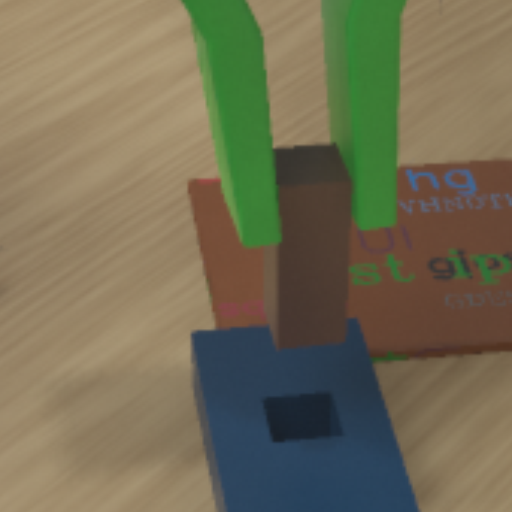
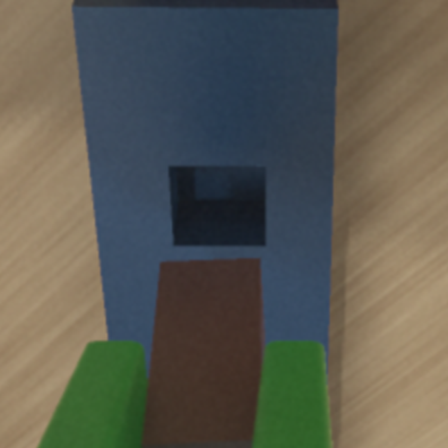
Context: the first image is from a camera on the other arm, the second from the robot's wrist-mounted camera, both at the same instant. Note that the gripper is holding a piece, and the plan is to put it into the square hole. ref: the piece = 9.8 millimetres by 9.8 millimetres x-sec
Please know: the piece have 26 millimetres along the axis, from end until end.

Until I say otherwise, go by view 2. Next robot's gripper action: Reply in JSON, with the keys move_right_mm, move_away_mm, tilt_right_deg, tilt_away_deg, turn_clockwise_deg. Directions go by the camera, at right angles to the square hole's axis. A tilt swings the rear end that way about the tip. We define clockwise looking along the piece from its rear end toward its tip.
{"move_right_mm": -0.1, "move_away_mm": -0.3, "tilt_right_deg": -1, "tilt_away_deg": 0, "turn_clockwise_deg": 2}
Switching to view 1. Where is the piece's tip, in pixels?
(304, 325)
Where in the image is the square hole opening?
(302, 416)
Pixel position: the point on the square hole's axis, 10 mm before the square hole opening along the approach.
(303, 362)
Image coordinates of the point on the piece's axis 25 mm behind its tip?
(307, 171)
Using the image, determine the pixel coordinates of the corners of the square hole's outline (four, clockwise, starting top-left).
(261, 398), (331, 391), (344, 435), (272, 442)
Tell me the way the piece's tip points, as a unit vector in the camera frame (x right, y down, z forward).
[-0.05, 0.76, 0.65]
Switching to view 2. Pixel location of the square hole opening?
(218, 207)
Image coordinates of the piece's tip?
(213, 299)
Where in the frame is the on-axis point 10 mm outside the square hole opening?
(215, 259)
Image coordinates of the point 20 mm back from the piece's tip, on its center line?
(208, 435)
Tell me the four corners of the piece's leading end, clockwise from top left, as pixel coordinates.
(160, 261), (260, 257), (265, 335), (169, 339)
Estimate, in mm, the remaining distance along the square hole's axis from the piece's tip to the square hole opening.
16.7 mm
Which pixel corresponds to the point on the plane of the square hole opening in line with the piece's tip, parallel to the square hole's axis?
(219, 209)
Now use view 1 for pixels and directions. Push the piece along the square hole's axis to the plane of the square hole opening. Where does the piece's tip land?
(303, 417)
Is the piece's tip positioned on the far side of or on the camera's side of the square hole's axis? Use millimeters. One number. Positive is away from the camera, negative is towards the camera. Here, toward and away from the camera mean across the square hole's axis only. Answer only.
-0.3
